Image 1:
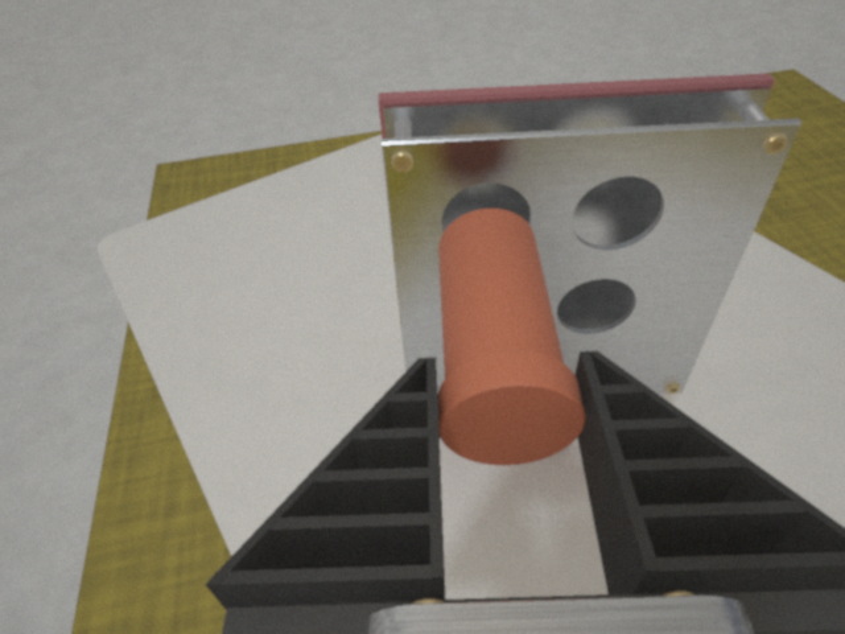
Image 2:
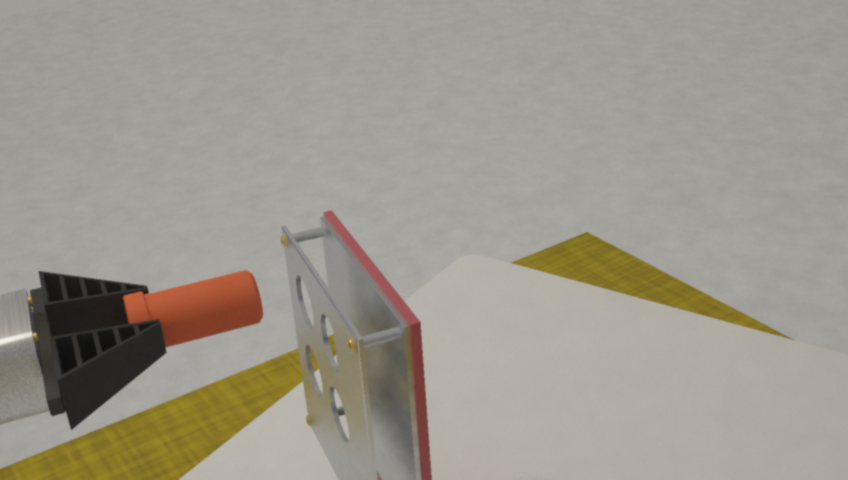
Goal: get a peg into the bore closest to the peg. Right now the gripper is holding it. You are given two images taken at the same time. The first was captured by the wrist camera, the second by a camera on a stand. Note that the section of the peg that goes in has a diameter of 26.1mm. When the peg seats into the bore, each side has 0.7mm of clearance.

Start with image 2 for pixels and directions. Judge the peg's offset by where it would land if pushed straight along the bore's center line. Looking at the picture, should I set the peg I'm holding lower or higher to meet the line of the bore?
lower

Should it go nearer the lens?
No
